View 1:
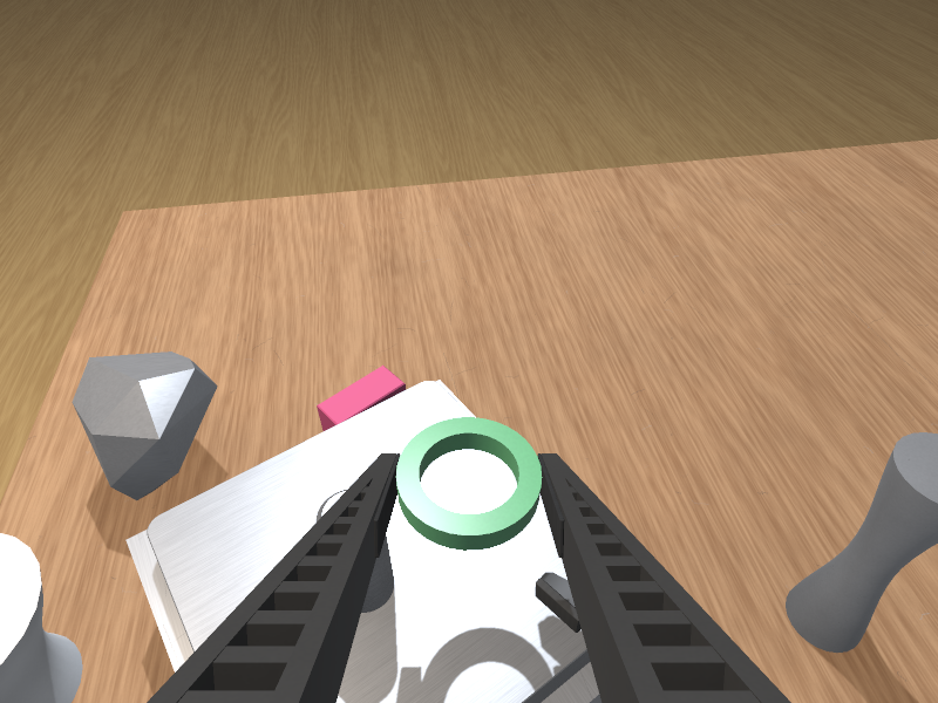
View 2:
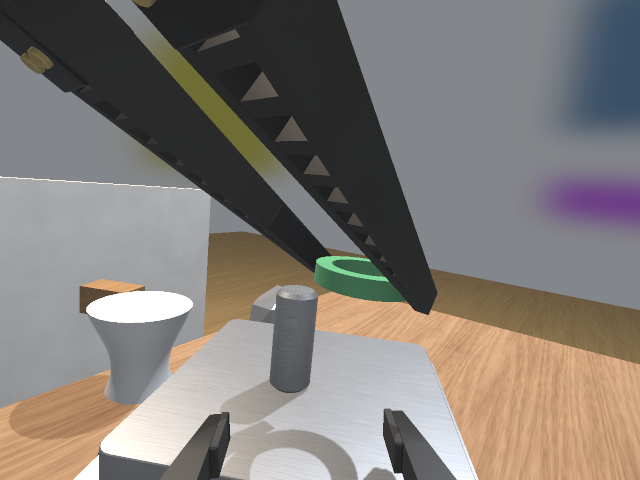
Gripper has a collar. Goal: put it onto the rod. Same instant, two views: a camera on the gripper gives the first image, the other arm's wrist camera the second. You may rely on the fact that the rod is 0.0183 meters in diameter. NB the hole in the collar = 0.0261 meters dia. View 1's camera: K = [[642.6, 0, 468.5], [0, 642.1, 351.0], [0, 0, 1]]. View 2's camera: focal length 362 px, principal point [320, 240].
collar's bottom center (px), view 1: [468, 487]
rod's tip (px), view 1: [348, 512]
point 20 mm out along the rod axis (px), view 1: [337, 469]
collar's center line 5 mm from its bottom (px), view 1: [469, 476]
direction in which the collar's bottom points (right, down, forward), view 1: [-0.02, 0.74, 0.67]
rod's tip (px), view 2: [297, 289]
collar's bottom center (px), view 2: [364, 285]
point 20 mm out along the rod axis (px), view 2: [301, 244]
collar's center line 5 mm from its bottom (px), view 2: [366, 272]
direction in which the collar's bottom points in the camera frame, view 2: [-0.13, 0.98, 0.14]
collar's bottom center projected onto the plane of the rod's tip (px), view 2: [361, 311]
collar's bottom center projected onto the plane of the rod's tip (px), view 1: [468, 508]
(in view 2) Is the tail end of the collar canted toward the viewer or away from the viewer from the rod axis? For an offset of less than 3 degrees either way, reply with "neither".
neither
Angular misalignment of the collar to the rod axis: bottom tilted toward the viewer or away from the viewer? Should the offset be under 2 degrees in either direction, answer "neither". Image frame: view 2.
neither
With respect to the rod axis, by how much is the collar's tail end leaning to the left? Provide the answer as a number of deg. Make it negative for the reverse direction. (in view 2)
-2.0
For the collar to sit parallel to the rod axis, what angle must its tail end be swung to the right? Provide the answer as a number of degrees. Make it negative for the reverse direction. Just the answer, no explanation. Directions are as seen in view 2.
-2.0
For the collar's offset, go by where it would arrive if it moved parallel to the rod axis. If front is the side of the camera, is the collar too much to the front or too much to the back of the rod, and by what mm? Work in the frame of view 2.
Too much to the front, 20.6 mm.
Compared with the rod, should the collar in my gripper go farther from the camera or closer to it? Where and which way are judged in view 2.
It should go farther from the camera.
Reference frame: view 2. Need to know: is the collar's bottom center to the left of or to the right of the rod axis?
right
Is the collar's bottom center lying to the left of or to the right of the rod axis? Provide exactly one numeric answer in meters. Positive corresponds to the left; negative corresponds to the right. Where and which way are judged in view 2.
-0.0263
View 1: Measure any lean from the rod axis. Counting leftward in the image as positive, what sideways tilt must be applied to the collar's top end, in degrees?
1.6°
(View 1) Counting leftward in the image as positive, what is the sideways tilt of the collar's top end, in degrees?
-1.6°
